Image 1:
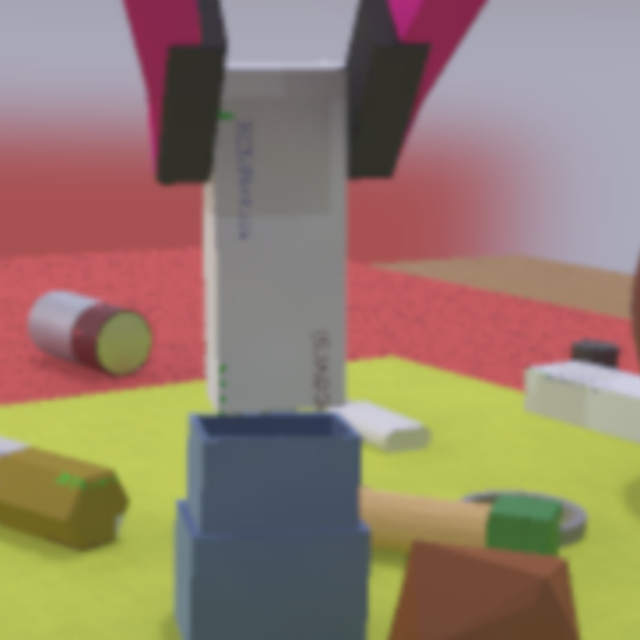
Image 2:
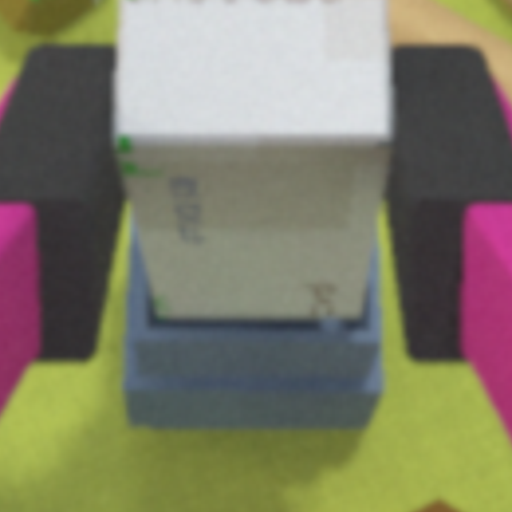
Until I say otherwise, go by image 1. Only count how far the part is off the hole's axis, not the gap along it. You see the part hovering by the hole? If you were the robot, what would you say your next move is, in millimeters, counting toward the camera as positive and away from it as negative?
-1 mm

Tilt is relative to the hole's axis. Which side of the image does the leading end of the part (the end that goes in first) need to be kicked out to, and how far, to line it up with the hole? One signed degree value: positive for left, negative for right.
2°

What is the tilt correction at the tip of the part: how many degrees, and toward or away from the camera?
2° toward the camera

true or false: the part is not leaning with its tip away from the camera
false
